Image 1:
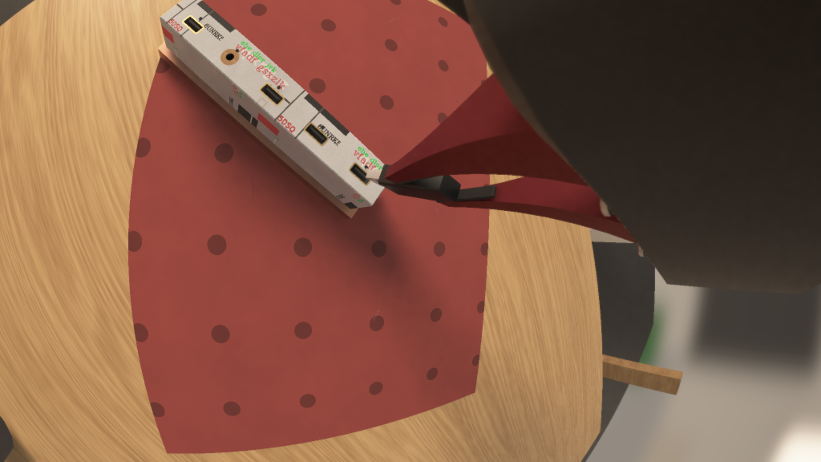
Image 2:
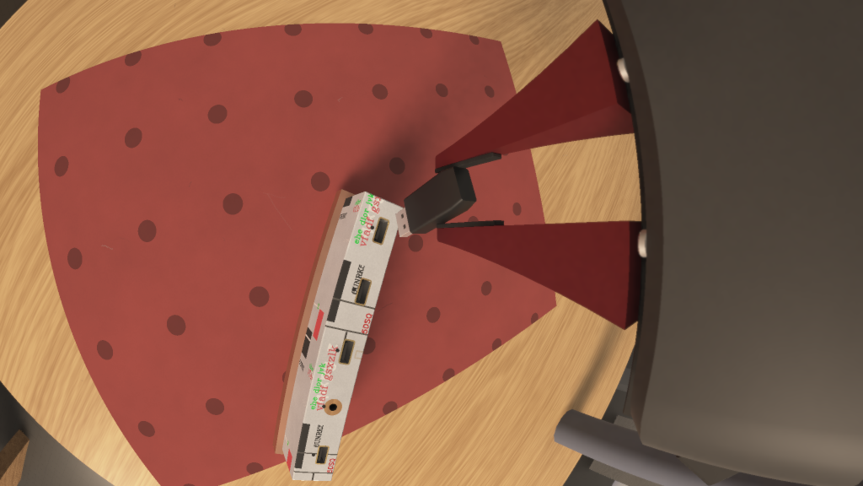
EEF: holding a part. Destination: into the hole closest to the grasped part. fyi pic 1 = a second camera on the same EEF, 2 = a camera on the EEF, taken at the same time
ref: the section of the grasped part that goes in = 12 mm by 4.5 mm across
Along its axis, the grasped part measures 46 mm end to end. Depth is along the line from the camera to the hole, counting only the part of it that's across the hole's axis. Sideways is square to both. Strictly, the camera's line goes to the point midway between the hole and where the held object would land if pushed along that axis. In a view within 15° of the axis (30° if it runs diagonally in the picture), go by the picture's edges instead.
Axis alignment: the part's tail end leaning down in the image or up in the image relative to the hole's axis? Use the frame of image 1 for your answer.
Down
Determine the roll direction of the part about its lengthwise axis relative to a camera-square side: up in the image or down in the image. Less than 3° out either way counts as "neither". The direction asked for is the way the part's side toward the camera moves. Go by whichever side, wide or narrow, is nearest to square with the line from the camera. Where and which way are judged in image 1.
Up
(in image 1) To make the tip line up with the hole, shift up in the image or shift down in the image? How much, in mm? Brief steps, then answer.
Tip at [374, 178], hole at [360, 174]
Gap along the axis ≈ 15.4 mm
Pushed straight in, it lands at [362, 181]
Its miss has a component of 7.9 px down in the image
Scale that way ≈ 1.8 px/mm
Offset = 7.9 / 1.8 = 4.4 mm
Answer: 4.4 mm up
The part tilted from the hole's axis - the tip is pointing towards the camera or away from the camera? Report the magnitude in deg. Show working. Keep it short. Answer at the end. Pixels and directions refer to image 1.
Tip at [374, 178]
30 mm back along its center line: [420, 183]
If it were straight, that would be at [406, 168]
The difference has a component of 10.5 px away from the camera
At about 1.89 px/mm, that's 10.5 / 1.89 = 5.6 mm
Its tail end leans asin(5.6 / 30) = 11° that way, so its tip points towards the camera
Answer: 11° towards
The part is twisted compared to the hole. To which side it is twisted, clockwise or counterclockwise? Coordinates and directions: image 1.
Counterclockwise
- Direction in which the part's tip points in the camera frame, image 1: [-0.74, -0.20, 0.64]
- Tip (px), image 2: [401, 225]
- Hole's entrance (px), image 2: [380, 230]
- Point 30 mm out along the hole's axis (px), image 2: [409, 229]
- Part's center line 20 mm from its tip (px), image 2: [425, 209]
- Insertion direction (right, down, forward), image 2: [-0.55, -0.01, 0.84]
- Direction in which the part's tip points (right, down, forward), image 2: [-0.59, 0.31, 0.74]
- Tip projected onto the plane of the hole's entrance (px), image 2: [387, 226]
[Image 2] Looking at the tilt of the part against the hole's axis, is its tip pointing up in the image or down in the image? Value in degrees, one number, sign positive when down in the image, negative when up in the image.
18
